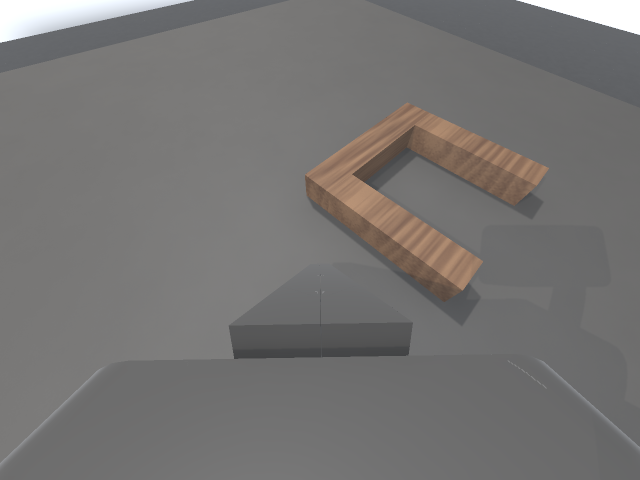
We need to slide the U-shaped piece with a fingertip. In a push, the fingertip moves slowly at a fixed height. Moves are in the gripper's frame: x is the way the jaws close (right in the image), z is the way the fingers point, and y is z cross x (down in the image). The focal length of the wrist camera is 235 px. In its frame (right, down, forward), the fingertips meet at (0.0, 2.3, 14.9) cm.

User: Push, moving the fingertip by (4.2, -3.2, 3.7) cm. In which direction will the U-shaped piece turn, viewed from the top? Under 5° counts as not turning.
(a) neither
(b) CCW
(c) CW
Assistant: a
